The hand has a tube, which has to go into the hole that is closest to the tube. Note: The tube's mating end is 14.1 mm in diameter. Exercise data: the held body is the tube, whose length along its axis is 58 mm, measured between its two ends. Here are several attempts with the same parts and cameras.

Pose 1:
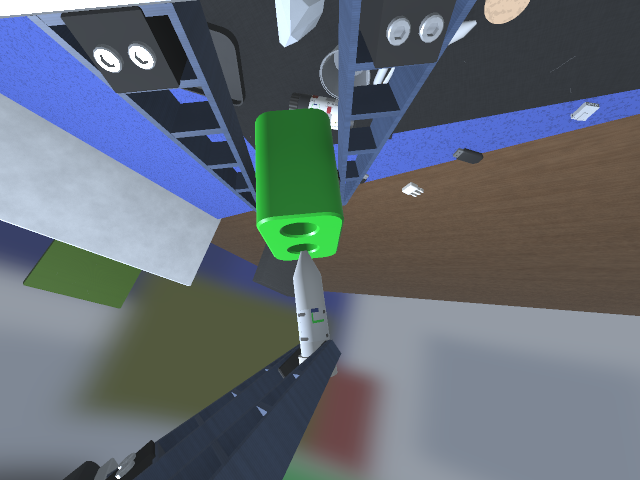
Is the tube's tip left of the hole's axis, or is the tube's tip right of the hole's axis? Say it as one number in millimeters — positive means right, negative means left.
0

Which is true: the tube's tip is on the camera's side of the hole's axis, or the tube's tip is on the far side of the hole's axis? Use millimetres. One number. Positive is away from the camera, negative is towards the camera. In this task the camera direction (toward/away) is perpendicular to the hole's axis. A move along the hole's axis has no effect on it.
+3

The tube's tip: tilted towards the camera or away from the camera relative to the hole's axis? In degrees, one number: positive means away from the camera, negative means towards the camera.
-6
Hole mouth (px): (303, 249)
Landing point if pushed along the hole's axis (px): (303, 250)
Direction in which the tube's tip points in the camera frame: [-0.13, -0.96, 0.24]
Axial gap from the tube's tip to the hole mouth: 0 mm

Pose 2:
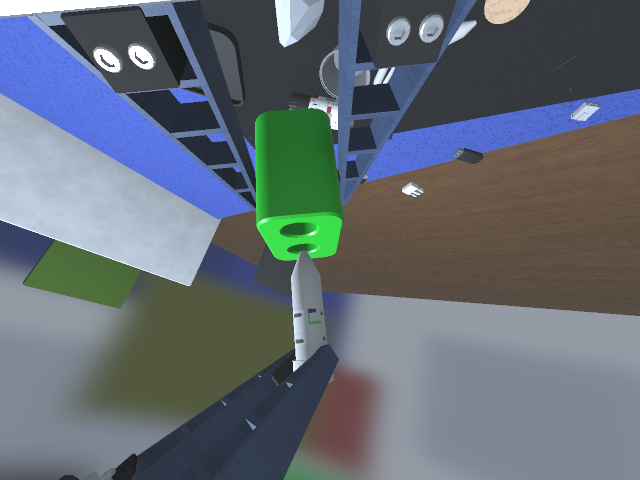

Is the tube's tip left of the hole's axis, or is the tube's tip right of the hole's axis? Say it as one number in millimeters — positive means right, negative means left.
0

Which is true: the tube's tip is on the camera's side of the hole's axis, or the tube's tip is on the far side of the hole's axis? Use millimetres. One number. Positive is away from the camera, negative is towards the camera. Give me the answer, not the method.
0

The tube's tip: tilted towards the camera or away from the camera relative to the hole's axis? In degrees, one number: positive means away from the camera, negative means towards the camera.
0
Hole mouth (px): (303, 249)
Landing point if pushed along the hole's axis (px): (303, 249)
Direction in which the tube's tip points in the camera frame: [-0.10, -0.94, 0.34]
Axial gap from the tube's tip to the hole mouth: 1 mm

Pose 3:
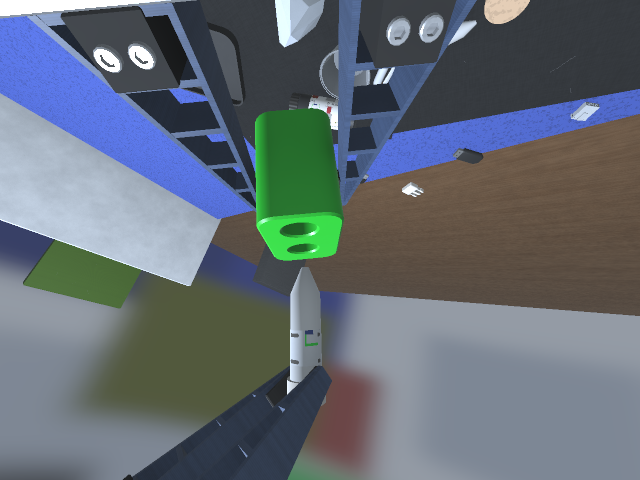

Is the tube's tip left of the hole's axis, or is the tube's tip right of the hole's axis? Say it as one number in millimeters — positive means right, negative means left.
0

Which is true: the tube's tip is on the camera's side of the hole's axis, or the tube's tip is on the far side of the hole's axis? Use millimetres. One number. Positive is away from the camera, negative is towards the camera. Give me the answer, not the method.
0

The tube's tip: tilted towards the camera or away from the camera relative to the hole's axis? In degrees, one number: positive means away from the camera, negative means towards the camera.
-5
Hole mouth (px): (303, 249)
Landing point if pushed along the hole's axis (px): (303, 249)
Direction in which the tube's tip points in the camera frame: [-0.03, -0.97, 0.26]
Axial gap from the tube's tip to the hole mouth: 9 mm

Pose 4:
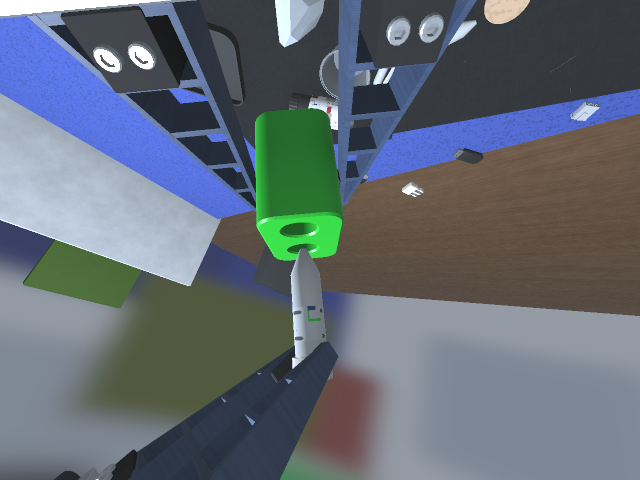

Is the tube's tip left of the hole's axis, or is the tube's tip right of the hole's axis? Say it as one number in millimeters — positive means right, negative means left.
0

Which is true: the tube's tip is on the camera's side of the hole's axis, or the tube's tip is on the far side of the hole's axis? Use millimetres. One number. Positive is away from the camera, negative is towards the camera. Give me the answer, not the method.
0

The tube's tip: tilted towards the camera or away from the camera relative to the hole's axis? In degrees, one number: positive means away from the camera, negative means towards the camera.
0
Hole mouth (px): (303, 249)
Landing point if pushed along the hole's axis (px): (303, 249)
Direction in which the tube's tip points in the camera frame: [-0.10, -0.94, 0.34]
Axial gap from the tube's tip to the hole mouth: 0 mm
